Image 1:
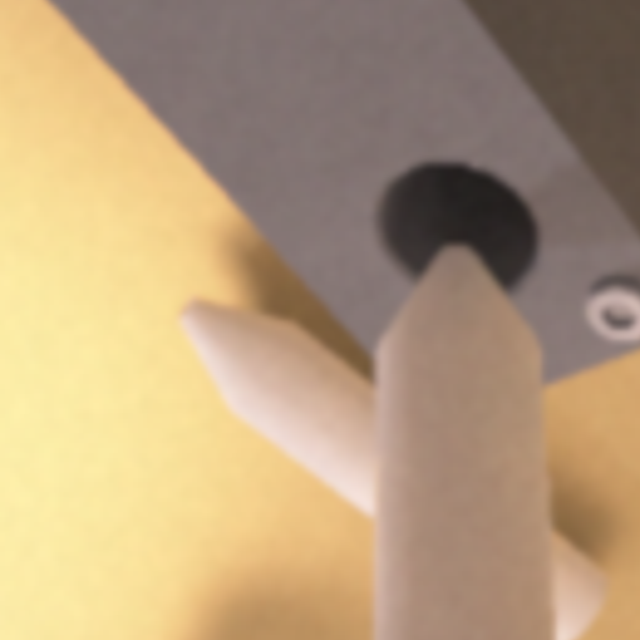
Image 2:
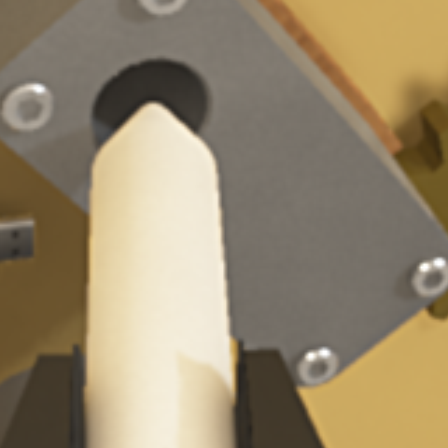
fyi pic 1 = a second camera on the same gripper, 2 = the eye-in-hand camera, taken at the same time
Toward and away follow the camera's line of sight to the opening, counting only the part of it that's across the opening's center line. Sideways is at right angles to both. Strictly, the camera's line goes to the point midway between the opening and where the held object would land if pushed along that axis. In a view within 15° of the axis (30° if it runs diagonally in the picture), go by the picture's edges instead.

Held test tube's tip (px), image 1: [456, 260]
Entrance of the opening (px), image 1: [458, 234]
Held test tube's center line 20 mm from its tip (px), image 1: [460, 424]
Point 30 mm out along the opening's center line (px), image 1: [368, 480]
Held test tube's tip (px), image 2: [152, 116]
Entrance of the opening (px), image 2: [150, 114]
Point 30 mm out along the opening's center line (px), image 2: [226, 256]
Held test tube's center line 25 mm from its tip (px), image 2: [155, 241]
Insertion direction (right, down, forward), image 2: [-0.27, -0.68, 0.68]
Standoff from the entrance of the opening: 2 mm
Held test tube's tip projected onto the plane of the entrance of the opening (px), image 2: [147, 107]
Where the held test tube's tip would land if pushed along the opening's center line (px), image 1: [462, 244]
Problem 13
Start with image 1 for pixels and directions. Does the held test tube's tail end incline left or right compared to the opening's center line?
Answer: Right
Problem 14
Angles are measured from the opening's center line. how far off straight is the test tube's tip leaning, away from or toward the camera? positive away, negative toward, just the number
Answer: +5°
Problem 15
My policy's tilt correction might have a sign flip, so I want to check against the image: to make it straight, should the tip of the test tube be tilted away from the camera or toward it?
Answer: The tip should be tilted toward the camera.
